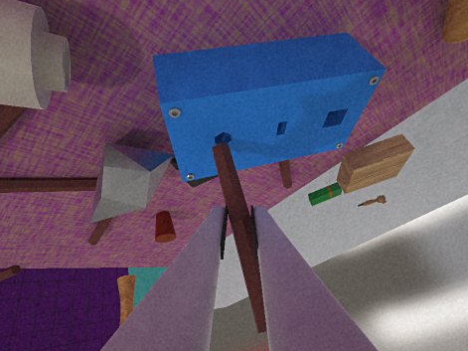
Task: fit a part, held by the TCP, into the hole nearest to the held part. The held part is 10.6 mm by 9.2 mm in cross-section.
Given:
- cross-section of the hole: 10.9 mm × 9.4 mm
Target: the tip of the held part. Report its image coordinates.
(220, 149)
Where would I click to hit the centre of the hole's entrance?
(223, 139)
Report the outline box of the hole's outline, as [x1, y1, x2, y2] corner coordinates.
[215, 132, 231, 145]
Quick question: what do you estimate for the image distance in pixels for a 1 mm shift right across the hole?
1.8
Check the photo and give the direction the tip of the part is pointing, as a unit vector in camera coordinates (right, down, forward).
[-0.25, -0.80, 0.55]
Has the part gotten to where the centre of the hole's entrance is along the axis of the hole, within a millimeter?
no
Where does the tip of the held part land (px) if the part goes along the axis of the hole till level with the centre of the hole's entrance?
(218, 142)
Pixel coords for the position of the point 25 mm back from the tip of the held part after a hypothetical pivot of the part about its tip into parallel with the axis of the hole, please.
(231, 185)
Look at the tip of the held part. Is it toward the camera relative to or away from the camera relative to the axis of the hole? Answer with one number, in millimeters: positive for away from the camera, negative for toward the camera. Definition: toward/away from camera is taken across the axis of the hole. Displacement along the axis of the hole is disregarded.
+1.1
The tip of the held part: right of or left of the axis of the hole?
left
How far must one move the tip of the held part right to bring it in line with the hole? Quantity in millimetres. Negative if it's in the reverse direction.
+3.4
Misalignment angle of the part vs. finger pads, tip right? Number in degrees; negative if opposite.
-14
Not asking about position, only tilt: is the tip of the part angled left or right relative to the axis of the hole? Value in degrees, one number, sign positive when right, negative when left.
+1
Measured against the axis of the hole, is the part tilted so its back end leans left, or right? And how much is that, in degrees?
1° left
